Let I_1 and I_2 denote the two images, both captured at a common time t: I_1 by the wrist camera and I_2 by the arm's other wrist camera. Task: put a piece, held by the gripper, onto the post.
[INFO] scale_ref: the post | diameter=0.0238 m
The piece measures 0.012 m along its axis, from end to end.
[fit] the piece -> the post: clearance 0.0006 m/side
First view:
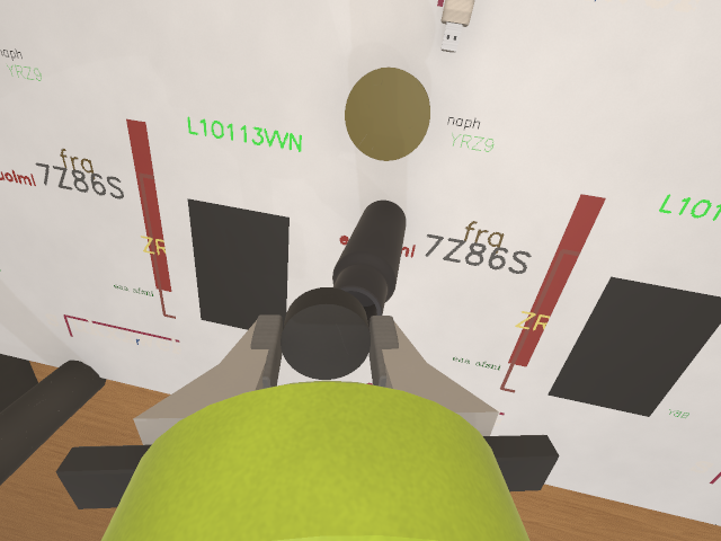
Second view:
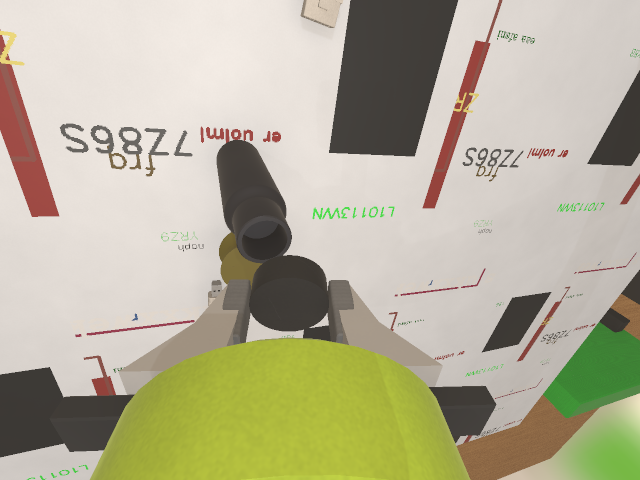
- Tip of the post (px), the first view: (353, 311)
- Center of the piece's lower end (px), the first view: (326, 323)
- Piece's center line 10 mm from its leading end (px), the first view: (326, 339)
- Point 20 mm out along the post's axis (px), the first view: (343, 342)
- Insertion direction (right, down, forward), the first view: [0.17, -0.45, 0.87]
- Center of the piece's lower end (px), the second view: (290, 282)
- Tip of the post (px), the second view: (265, 240)
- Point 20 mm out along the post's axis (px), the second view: (273, 268)
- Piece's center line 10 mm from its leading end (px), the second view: (289, 302)
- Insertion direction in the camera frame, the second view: [-0.31, -0.51, 0.80]
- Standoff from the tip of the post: 0.0207 m
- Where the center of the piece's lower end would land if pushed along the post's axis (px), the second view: (279, 254)
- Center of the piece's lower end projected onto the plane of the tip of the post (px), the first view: (339, 293)
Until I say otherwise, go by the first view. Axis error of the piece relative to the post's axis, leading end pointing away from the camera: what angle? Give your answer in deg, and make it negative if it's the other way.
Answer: 9
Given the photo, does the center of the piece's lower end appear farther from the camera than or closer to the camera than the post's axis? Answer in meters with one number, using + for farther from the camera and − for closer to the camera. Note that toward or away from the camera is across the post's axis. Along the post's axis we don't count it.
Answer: -0.0058
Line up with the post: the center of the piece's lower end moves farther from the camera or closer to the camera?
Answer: Farther
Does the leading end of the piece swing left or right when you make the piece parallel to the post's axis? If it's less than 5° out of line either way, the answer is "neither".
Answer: Right
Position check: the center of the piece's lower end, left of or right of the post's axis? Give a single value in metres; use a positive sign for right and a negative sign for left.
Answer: -0.0079
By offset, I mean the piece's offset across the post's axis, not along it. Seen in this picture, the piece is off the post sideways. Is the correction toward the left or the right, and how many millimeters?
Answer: Toward the right, 7.9 mm
